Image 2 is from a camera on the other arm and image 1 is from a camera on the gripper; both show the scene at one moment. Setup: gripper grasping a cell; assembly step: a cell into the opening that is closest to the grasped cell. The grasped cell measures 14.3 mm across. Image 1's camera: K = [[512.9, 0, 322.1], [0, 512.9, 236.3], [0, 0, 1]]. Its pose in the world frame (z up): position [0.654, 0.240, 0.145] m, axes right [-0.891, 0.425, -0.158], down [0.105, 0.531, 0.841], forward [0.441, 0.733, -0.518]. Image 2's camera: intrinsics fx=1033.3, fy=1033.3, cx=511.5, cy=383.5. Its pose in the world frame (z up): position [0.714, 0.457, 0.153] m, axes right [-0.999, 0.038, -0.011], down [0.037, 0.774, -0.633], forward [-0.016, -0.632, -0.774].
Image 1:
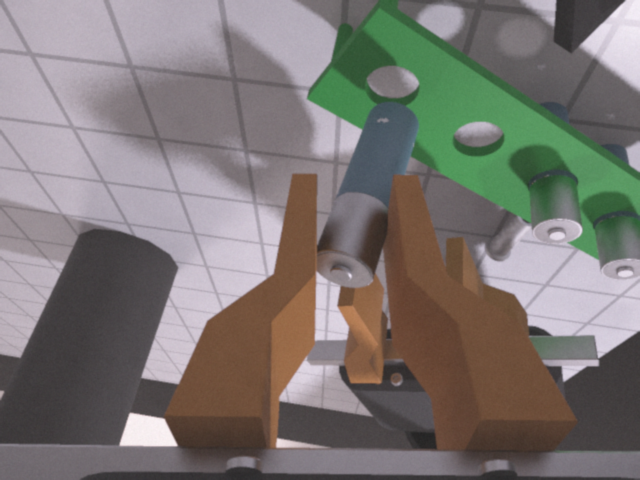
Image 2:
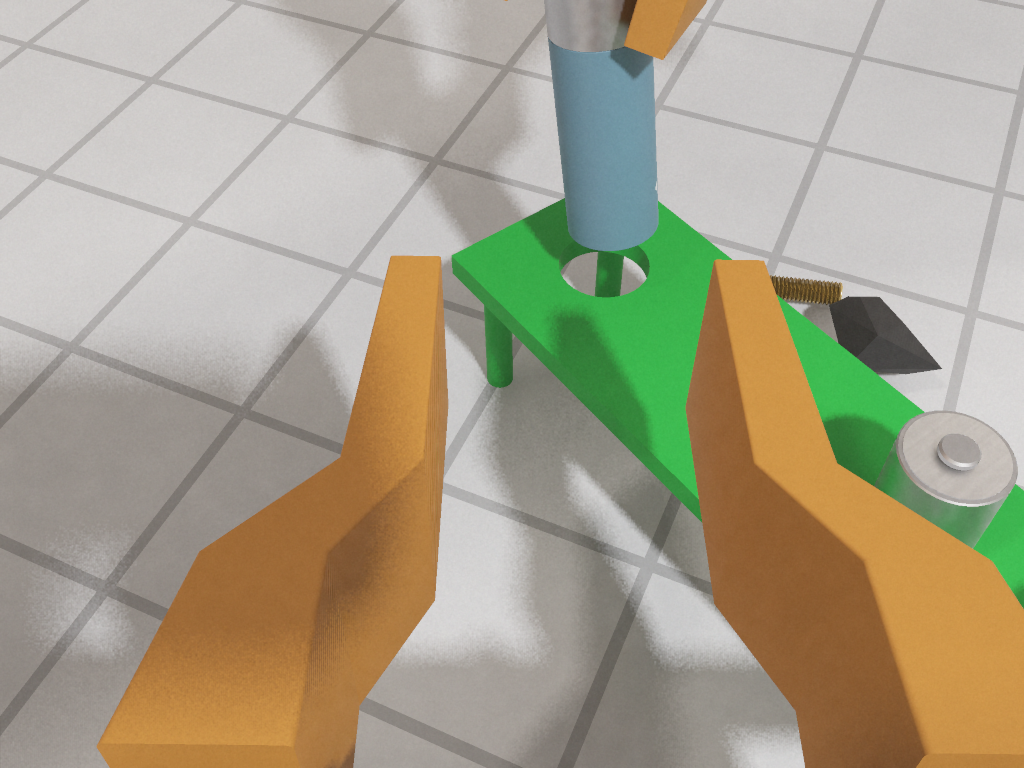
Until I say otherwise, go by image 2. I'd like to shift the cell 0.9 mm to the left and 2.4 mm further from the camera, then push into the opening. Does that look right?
Not yet. Swing the cell's back end 7 degrees to the right and 6 degrees nearer to the camera, pivoting on its tip. Then make that move, and push it straight in.
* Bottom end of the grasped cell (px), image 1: (393, 122)
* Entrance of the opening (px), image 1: (391, 88)
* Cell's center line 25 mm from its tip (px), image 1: (370, 188)
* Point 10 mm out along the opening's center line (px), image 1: (388, 113)
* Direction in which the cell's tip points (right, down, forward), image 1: [0.30, -0.78, 0.55]
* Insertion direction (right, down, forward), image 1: [0.16, -0.84, 0.52]
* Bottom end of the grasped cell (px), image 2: (613, 225)
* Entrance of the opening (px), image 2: (604, 264)
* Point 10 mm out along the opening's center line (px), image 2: (607, 219)
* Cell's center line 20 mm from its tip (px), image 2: (605, 112)
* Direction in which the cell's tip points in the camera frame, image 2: [0.12, 0.71, 0.69]
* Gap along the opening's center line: 11.0 mm
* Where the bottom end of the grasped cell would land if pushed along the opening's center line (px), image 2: (608, 275)
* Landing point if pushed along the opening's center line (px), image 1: (396, 94)
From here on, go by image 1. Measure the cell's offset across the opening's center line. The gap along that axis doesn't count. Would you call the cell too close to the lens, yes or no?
No
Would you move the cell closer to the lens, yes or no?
Yes
